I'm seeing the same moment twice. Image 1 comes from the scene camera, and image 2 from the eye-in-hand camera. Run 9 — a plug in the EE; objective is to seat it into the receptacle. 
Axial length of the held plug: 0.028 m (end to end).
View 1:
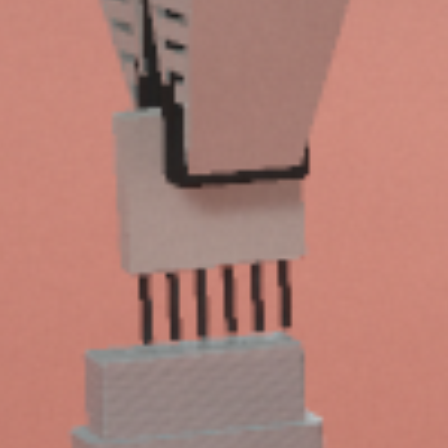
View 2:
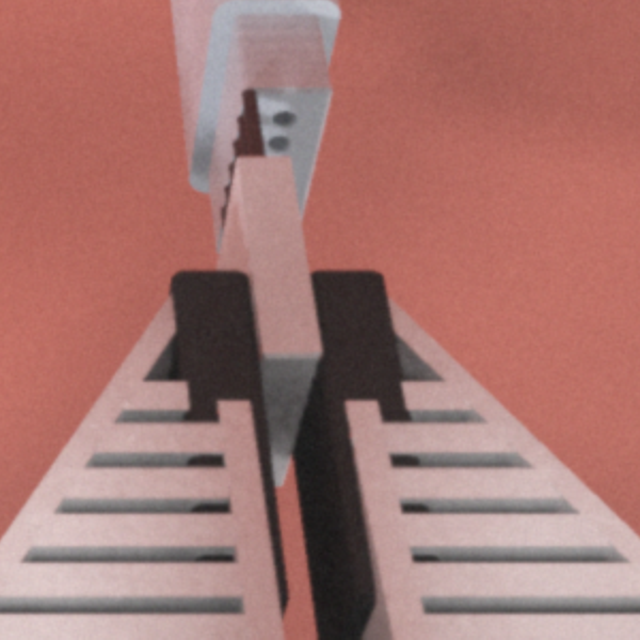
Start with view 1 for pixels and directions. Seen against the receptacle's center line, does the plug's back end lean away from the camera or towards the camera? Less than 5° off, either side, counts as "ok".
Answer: ok
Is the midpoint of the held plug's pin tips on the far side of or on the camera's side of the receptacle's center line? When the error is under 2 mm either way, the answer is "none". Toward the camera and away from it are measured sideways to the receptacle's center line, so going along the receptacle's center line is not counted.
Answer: Far side
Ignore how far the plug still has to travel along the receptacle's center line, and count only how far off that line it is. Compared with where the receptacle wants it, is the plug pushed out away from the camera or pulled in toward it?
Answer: Pushed out
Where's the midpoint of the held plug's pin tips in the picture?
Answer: (217, 335)
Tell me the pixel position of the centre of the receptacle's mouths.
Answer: (193, 345)
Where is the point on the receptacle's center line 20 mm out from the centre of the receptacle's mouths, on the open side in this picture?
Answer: (186, 180)
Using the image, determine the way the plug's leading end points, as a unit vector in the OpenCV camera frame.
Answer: [0.05, 0.99, 0.14]
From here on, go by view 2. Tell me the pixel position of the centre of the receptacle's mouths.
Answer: (271, 179)
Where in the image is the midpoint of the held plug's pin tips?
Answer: (237, 154)
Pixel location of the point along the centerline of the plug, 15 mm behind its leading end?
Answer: (255, 290)
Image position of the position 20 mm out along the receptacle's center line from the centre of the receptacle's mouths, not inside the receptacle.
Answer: (297, 361)
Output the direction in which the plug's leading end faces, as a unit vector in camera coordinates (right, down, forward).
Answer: [-0.01, -0.76, 0.65]
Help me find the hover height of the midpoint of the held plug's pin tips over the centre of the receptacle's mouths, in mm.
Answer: 0.3
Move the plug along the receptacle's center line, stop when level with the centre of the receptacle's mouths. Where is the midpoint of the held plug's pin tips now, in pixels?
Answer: (237, 151)
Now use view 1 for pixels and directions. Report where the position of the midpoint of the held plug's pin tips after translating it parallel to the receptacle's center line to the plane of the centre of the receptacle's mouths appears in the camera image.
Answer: (217, 337)
